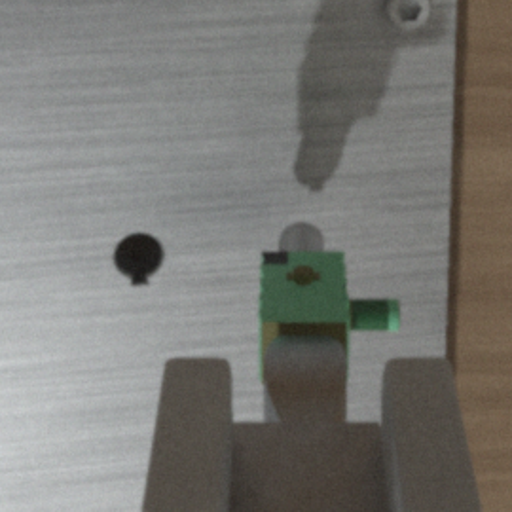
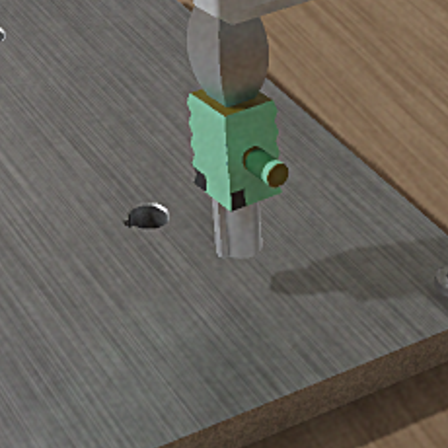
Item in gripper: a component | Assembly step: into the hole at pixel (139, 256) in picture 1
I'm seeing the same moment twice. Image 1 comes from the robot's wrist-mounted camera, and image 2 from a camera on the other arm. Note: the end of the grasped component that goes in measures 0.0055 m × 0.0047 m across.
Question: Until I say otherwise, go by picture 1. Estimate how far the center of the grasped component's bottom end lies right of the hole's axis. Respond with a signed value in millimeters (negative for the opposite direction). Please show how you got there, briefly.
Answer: Leading end at x=301, y=241, hole at x=139, y=256
Gap along the axis ≈ 5.6 mm
Pushed straight in, it lands at x=292, y=217
Its miss has a component of 158.1 px right
Scale that way ≈ 9.37 px/mm
Offset = 158.1 / 9.37 = 16.9 mm
Answer: 16.9
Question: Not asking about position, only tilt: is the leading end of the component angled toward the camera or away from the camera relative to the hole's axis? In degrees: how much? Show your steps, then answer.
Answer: If it were straight, the component would be seen about 28° from end-on
It's seen about 29° from end-on
Its rear end leans 29 - 28 = 1° away from the camera, so its leading end points toward the camera
Answer: toward, 1 degree
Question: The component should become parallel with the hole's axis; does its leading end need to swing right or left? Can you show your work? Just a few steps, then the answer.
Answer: Leading end at x=301, y=241
30 mm back along its center line: x=306, y=428
If it were straight, that would be at x=367, y=409
The difference has a component of 63.2 px left
At about 12.44 px/mm, that's 63.2 / 12.44 = 5.1 mm
Its rear end leans asin(5.1 / 30) = 10° that way, so its leading end points right
Answer: left
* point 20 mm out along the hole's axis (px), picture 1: x=149, y=357
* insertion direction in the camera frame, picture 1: [-0.16, -0.24, 0.96]
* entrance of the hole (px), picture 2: x=148, y=215
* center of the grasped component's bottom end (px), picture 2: x=241, y=248
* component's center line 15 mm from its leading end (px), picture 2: x=233, y=134
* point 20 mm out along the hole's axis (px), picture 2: x=153, y=82
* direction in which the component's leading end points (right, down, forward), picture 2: [0.08, 0.92, 0.38]
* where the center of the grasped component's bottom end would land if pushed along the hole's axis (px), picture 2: x=238, y=285
